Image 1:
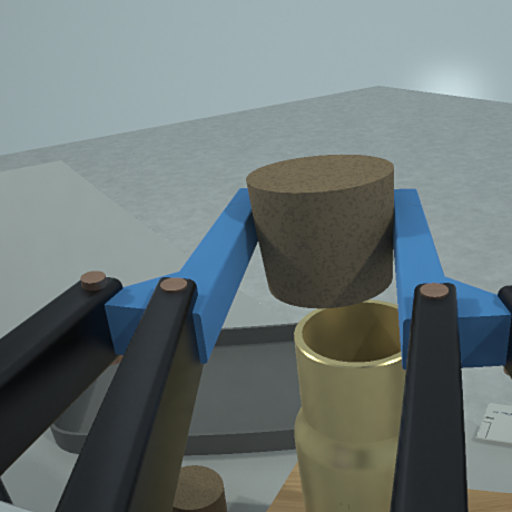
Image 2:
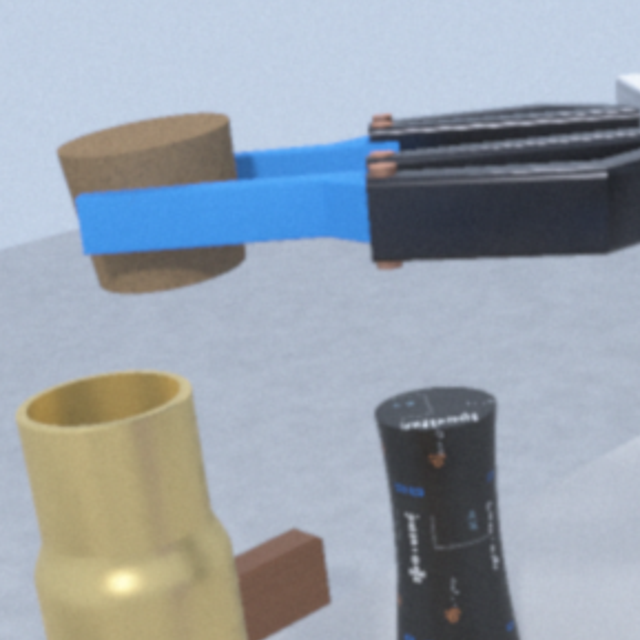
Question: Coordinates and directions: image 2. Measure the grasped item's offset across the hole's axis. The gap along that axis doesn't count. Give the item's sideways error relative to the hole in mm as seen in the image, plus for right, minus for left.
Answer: +18.4 mm
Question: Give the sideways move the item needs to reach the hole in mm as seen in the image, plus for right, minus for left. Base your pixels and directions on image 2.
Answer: -18.4 mm
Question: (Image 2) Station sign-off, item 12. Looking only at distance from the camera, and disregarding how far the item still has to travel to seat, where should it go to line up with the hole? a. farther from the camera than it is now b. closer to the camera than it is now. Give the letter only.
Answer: a
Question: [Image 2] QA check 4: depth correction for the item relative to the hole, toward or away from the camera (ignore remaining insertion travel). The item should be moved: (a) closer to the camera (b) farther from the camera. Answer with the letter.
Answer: b
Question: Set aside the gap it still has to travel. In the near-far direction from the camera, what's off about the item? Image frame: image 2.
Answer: It's too near the camera.
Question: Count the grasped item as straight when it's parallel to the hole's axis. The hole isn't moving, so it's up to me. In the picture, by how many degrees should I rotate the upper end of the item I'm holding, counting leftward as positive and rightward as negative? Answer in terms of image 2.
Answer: -3°
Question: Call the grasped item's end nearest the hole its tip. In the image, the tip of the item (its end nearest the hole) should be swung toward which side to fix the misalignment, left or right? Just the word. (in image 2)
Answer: left
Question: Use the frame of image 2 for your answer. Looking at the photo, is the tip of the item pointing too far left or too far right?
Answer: It's pointing too far right.
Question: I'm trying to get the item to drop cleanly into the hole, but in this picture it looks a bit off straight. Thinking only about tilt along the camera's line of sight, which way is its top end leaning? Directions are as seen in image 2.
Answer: Toward the camera
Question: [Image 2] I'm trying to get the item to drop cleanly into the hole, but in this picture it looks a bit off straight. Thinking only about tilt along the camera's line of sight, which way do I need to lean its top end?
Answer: Away from the camera
